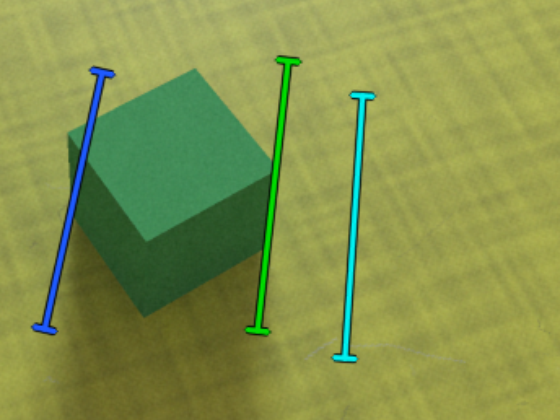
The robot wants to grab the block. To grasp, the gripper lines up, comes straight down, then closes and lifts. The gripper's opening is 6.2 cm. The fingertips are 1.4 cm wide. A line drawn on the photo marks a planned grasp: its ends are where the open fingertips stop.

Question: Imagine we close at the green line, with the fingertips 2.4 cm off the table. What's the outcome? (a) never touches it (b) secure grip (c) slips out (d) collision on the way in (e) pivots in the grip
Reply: c
